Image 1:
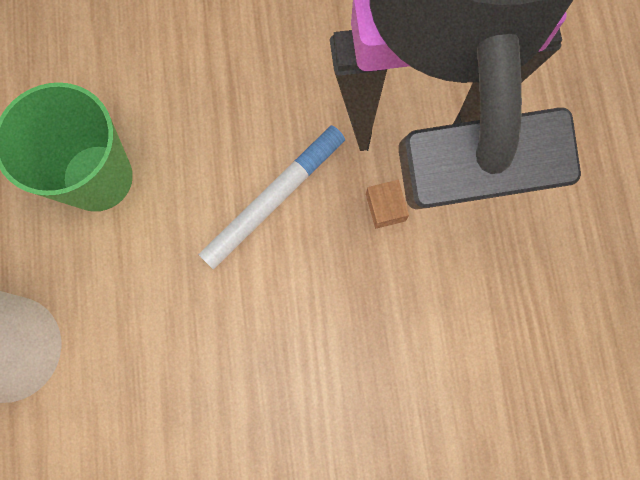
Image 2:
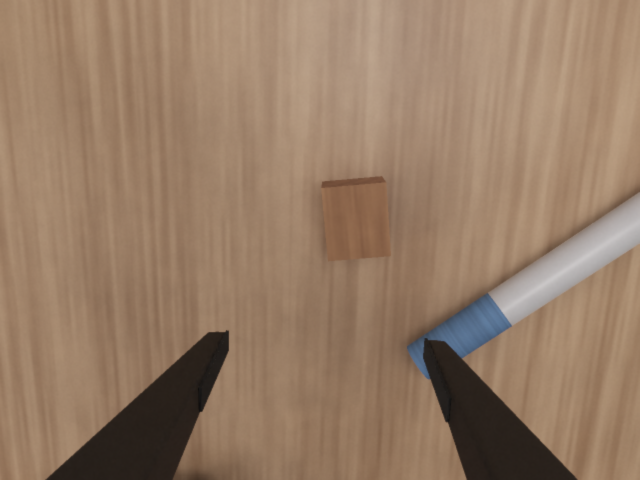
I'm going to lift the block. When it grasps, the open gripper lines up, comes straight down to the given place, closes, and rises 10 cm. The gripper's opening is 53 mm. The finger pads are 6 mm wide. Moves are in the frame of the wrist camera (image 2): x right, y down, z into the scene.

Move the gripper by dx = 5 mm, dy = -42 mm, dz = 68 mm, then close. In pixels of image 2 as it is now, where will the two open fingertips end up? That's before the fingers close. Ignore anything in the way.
(271, 203) and (404, 208)

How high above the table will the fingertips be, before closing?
5 mm

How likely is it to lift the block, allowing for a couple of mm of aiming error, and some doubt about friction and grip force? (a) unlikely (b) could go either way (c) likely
c

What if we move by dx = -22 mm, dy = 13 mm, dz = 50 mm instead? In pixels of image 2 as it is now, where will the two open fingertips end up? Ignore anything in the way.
(192, 349) and (337, 355)

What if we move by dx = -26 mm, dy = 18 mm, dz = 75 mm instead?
(197, 350) and (326, 355)
